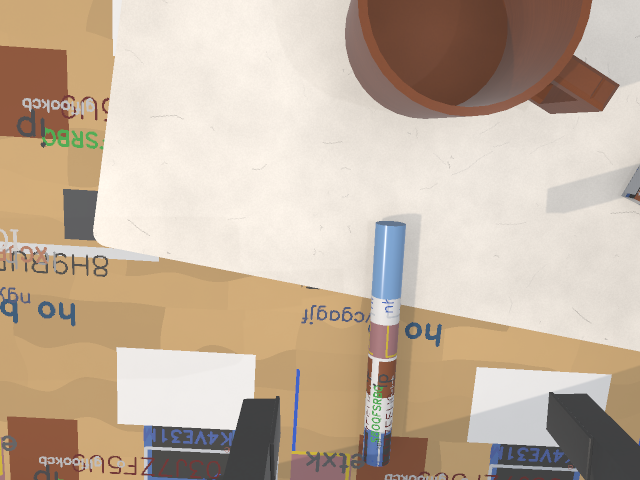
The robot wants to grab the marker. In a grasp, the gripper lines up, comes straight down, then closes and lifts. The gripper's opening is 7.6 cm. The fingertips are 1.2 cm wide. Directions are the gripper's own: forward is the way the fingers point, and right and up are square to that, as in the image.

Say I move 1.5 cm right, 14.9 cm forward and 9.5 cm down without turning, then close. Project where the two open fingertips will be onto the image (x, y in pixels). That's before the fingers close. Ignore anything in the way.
[325, 430] and [455, 428]

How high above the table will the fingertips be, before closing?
0.5 cm

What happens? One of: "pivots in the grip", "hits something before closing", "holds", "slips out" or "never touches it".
holds
